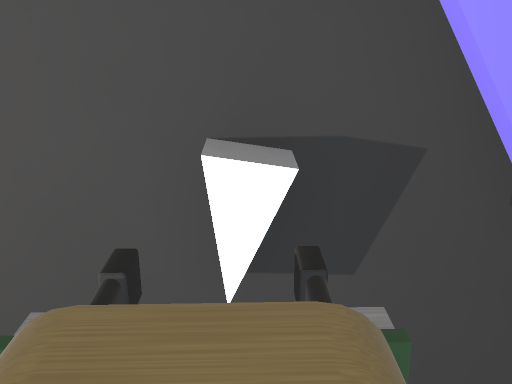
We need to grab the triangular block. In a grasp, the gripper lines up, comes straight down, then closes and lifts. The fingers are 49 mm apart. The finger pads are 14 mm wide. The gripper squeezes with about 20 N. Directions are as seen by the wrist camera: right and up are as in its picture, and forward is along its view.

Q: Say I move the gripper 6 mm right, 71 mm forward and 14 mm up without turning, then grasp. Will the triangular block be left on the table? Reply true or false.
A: false

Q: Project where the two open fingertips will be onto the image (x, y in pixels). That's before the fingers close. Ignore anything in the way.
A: [189, 217] and [295, 215]
